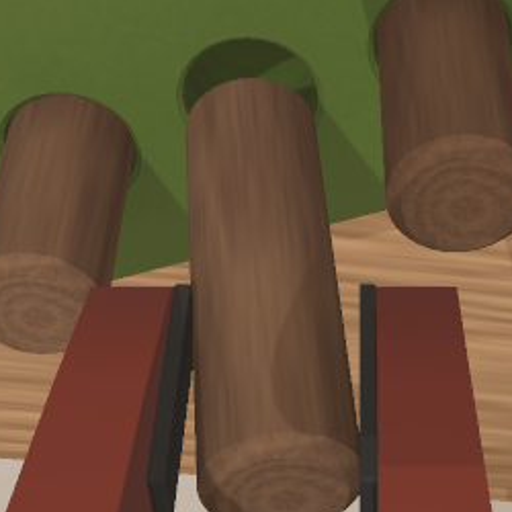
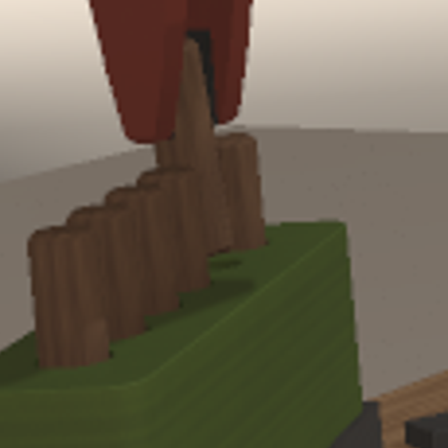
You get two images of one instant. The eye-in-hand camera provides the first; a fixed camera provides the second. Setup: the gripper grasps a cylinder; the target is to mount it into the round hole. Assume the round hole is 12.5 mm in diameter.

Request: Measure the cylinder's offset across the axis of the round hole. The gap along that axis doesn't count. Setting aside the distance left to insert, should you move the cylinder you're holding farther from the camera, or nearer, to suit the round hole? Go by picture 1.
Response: Nearer

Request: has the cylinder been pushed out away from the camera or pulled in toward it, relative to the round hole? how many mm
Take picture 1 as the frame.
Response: pushed out away from the camera, 0.8 mm

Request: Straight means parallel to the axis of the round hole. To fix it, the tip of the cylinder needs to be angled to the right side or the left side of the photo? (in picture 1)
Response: It needs to be angled to the right side.

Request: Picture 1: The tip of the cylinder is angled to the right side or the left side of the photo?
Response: It is angled to the left side.
